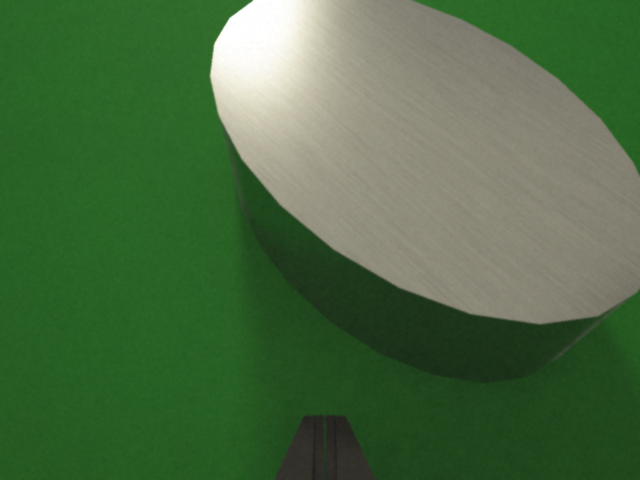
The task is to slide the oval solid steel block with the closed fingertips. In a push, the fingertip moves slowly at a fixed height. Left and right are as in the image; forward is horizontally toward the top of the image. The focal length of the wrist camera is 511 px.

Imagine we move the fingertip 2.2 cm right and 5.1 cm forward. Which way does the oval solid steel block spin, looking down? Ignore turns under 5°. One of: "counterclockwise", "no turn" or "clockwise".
counterclockwise
